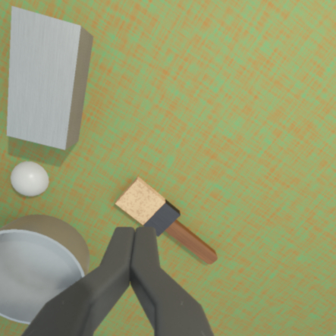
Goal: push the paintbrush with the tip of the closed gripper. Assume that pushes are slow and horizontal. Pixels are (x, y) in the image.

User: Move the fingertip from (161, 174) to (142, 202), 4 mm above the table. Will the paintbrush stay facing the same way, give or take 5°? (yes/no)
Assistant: no
